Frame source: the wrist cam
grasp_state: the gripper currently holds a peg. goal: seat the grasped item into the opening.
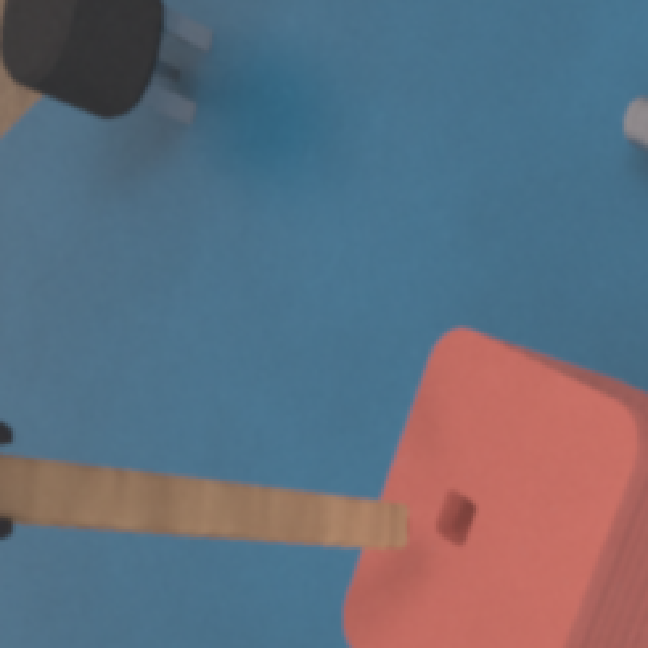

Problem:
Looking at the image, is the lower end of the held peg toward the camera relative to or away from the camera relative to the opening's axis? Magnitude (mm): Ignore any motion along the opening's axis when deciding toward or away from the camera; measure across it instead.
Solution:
away, 0.9 mm

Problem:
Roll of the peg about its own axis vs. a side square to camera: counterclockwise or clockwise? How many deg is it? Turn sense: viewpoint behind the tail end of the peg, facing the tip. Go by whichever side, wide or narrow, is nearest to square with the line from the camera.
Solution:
counterclockwise, 6°

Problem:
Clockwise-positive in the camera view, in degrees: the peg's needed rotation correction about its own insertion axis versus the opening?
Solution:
26°

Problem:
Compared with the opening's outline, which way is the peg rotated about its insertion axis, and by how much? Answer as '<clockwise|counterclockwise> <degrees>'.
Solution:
counterclockwise 26

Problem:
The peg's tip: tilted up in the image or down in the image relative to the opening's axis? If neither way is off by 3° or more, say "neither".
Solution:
neither

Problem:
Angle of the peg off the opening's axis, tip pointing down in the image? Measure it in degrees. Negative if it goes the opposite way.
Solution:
0

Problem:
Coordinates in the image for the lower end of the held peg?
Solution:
(395, 527)

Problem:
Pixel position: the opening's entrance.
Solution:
(455, 517)

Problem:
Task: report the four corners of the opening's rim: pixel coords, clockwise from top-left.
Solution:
(449, 486), (478, 505), (462, 549), (433, 530)

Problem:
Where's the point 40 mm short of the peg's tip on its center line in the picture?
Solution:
(93, 498)

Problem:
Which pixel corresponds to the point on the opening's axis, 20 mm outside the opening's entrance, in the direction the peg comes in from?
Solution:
(342, 505)

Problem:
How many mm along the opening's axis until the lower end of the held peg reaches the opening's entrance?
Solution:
10.3 mm

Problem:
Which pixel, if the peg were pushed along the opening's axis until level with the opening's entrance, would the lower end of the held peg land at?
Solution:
(450, 532)

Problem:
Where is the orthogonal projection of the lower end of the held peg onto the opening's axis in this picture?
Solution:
(401, 511)

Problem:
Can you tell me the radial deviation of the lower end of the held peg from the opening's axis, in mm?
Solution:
2.7 mm

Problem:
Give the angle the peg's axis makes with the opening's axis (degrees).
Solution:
0°
